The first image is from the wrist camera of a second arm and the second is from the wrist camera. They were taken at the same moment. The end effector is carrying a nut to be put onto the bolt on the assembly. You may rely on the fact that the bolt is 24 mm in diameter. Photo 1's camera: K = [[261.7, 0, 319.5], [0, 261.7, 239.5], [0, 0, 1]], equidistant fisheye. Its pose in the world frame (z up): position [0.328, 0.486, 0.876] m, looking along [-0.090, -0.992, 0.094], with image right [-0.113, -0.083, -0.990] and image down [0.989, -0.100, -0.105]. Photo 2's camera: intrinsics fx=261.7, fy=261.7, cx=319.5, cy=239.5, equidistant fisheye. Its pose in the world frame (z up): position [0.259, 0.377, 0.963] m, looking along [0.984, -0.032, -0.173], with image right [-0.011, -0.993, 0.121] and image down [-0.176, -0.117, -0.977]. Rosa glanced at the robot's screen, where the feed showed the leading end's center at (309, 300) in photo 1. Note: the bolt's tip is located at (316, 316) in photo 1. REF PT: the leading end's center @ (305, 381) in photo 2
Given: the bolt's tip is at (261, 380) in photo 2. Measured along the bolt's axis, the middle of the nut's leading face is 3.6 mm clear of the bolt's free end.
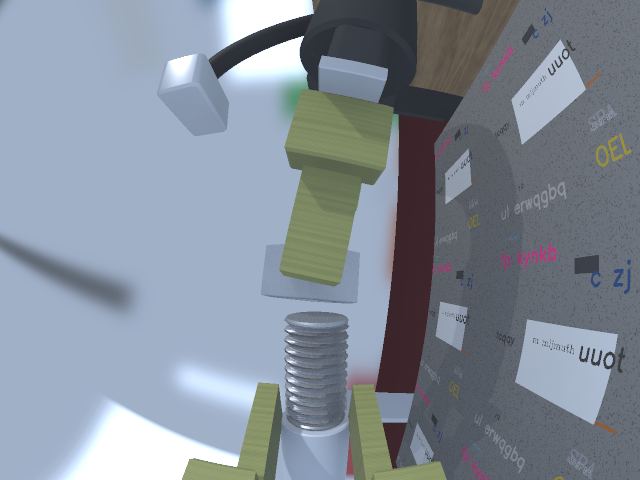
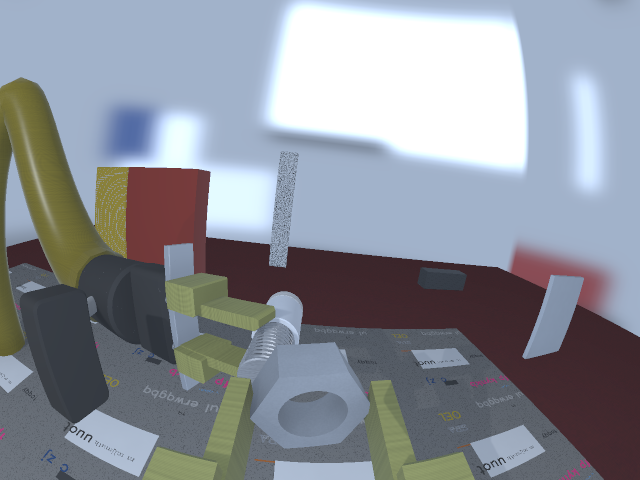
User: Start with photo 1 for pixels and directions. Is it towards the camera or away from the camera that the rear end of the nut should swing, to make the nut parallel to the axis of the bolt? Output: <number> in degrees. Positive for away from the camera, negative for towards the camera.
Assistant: -9
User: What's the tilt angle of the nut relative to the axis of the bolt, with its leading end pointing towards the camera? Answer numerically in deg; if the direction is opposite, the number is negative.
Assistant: +9
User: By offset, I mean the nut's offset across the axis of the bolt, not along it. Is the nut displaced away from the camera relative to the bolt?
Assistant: Yes
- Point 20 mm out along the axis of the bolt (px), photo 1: (317, 262)
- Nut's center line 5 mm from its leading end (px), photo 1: (310, 288)
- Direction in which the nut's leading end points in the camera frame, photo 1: [-0.08, 0.96, -0.25]
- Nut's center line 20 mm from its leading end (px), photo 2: (313, 415)
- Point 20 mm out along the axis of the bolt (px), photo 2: (253, 409)
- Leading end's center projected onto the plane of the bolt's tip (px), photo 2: (305, 377)
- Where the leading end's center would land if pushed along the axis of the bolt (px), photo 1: (309, 308)
